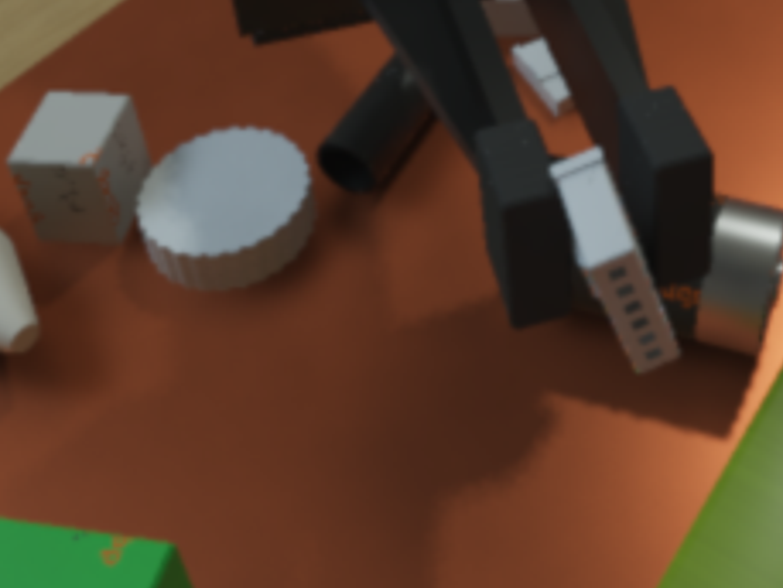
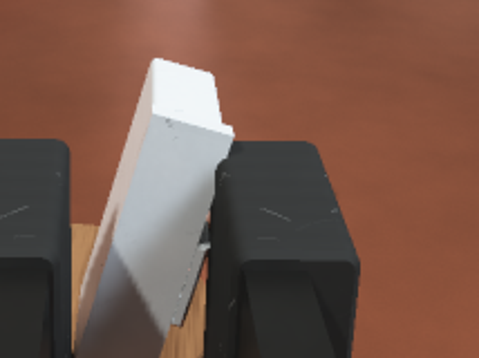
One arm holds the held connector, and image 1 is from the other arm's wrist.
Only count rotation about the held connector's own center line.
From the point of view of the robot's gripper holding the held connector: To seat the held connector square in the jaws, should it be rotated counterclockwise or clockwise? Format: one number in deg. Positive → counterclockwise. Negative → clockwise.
15

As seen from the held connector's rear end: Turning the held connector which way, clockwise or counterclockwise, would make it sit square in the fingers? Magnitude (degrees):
Counterclockwise, 15°

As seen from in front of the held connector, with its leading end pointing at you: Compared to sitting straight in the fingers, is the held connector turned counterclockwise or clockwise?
Counterclockwise

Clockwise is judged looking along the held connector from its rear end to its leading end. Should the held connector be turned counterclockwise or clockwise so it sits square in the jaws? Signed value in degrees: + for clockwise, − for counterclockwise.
-15
